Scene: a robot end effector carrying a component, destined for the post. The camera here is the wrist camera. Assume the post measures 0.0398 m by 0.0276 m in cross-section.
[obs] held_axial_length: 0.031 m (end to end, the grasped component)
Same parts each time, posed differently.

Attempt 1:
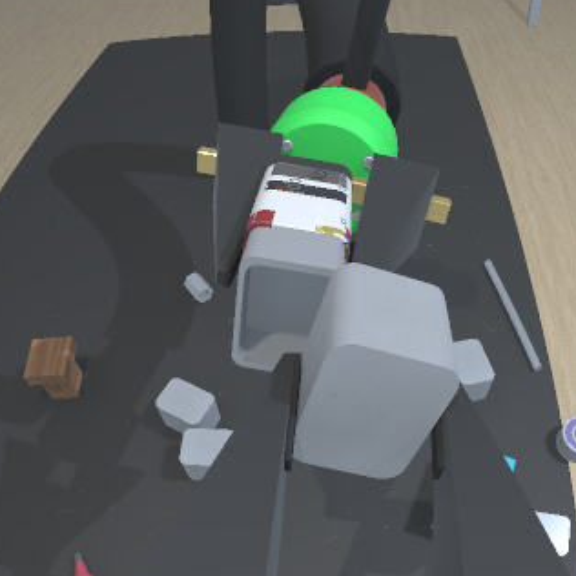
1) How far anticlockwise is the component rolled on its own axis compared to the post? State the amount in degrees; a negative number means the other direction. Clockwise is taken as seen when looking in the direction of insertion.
-7
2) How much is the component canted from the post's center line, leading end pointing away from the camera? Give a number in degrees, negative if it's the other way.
0

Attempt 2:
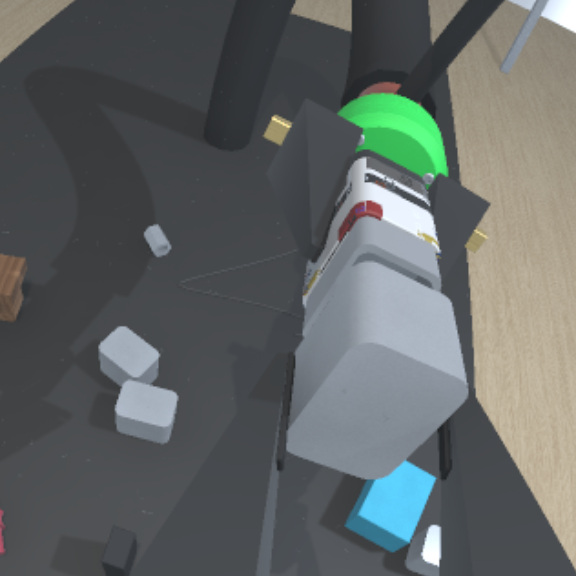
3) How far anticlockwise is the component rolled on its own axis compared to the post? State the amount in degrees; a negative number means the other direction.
0
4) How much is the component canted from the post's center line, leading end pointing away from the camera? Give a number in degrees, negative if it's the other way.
0

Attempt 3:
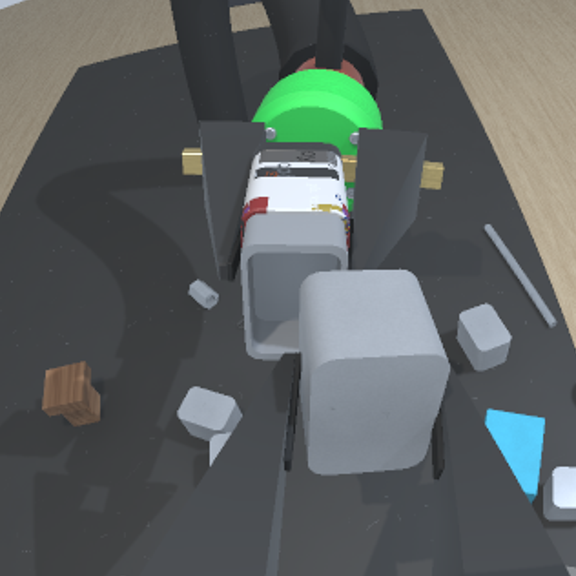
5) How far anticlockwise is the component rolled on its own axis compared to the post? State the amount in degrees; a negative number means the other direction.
0
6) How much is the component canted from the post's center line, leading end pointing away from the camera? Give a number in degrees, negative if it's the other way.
-1

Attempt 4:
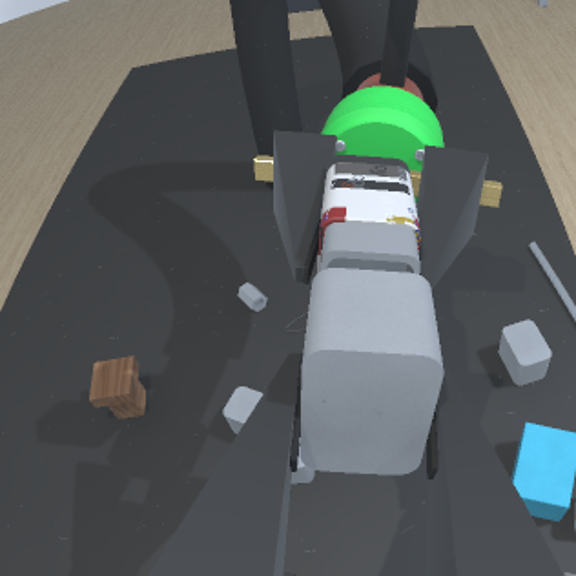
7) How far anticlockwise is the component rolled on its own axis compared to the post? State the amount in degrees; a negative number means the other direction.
0
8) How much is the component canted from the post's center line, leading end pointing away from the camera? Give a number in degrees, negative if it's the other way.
0

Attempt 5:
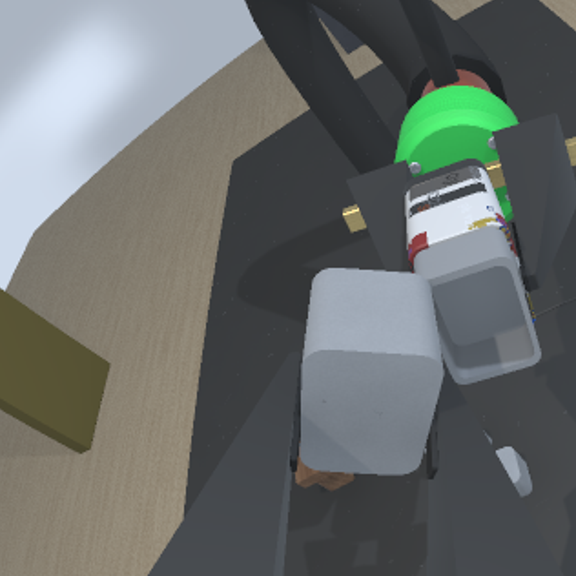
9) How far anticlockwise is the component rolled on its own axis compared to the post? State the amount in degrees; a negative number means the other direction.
-28
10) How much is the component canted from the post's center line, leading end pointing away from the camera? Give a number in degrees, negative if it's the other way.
-2

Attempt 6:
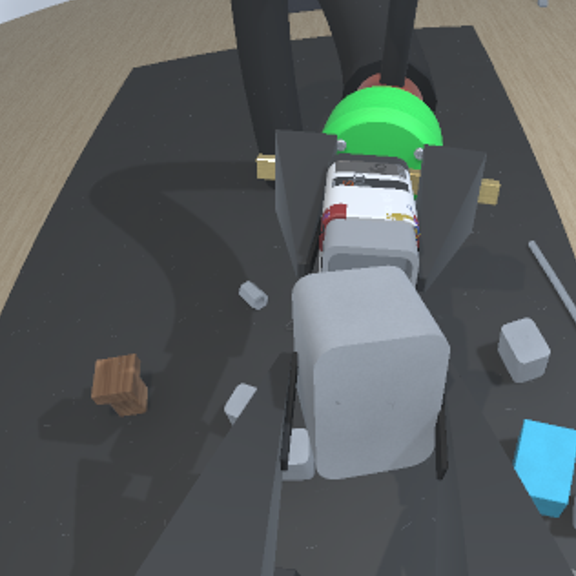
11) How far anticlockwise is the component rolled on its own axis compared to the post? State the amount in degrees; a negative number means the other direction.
3
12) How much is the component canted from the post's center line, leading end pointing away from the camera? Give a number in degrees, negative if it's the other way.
4

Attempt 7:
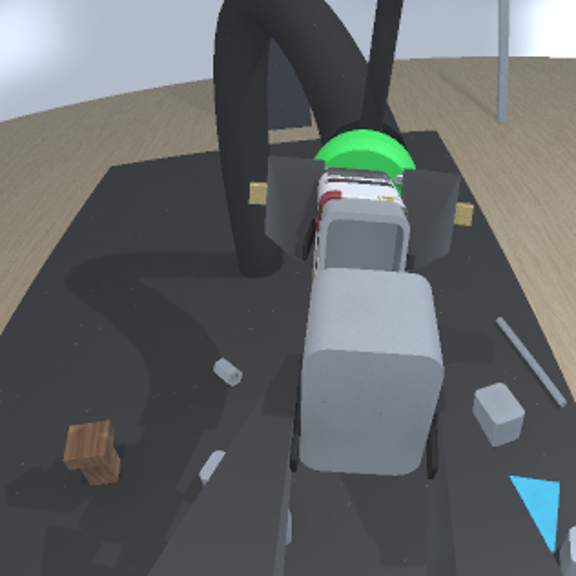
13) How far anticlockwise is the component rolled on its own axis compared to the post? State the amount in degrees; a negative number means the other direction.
1
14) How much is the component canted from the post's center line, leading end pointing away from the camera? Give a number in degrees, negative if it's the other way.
-12

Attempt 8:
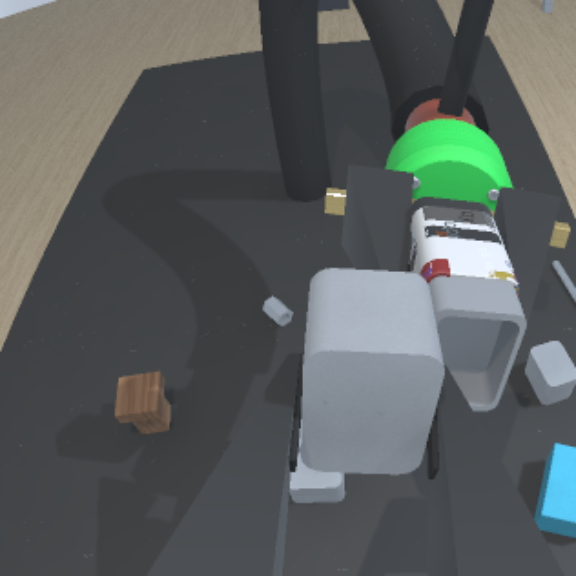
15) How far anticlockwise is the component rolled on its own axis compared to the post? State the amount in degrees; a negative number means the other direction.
1
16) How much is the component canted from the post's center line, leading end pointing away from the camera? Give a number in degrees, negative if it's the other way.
0
